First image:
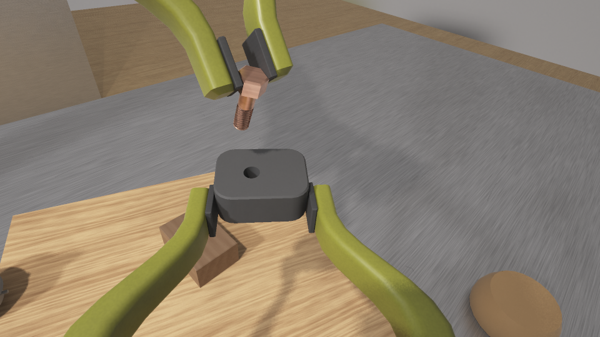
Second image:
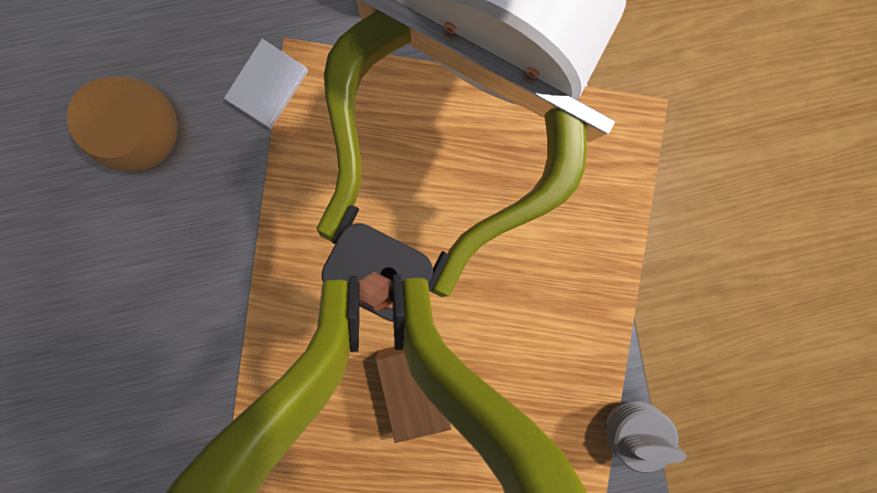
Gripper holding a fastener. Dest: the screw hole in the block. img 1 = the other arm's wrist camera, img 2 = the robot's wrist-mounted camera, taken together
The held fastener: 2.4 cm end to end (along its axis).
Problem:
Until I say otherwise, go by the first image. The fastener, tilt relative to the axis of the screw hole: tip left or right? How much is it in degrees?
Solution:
left, 13°
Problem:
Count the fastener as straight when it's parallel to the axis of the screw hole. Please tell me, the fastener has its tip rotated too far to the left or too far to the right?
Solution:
Too far to the left.
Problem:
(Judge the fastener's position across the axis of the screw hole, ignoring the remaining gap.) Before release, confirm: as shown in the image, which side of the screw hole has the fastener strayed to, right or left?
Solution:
Left
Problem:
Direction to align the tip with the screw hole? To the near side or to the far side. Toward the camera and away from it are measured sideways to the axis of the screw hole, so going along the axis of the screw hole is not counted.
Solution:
near side
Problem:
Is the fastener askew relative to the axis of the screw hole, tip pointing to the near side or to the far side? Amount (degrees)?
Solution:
far side, 7°
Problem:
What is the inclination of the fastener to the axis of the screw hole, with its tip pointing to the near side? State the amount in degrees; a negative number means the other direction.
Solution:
-7
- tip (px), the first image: (240, 125)
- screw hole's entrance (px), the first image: (251, 172)
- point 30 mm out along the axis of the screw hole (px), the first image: (248, 111)
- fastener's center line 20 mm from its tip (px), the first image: (251, 83)
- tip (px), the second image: (387, 300)
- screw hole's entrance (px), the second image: (388, 276)
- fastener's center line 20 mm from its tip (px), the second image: (376, 291)
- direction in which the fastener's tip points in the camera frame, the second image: [0.06, 0.24, 0.97]
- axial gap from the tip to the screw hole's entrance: 18.7 mm
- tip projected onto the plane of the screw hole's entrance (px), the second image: (388, 297)
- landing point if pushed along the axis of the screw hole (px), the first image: (243, 160)
